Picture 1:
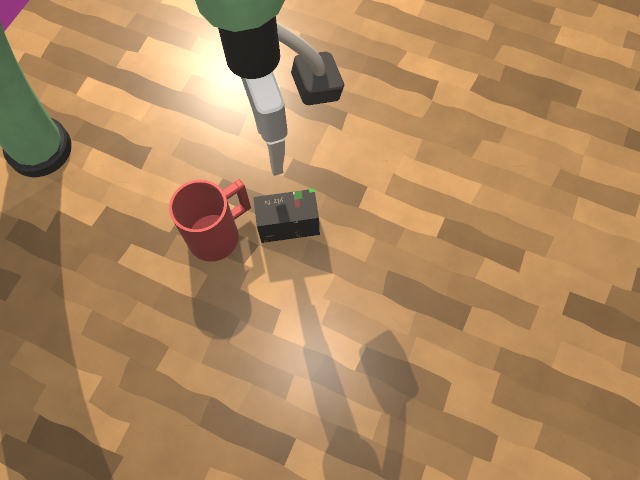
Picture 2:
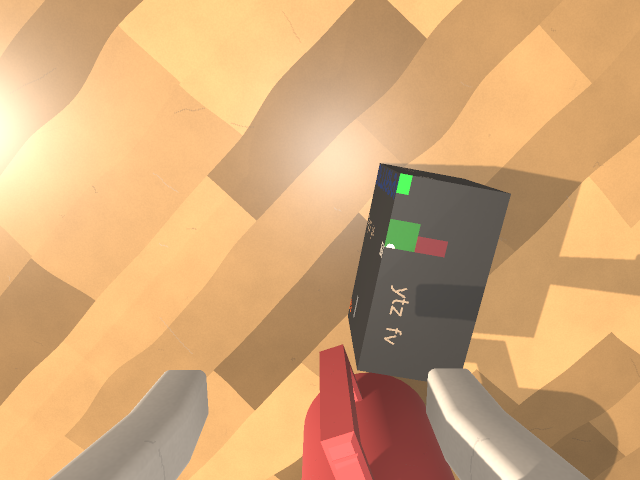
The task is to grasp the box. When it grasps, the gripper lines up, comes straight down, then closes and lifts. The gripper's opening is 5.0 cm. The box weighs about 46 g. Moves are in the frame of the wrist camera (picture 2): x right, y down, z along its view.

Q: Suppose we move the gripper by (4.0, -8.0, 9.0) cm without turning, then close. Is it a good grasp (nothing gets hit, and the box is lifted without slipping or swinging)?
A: No

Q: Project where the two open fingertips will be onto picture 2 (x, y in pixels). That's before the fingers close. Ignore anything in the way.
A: (353, 134) and (471, 134)

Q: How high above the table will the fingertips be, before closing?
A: 2.3 cm

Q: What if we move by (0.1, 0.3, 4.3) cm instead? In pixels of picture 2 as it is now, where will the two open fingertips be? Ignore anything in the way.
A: (243, 360) and (400, 359)

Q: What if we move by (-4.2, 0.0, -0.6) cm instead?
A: (2, 404) and (235, 402)

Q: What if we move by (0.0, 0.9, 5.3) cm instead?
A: (245, 370) and (391, 369)

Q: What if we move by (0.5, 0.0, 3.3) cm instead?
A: (250, 357) and (417, 356)

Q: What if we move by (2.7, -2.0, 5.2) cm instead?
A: (323, 285) and (470, 285)

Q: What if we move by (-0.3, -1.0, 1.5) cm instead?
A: (209, 335) and (401, 333)
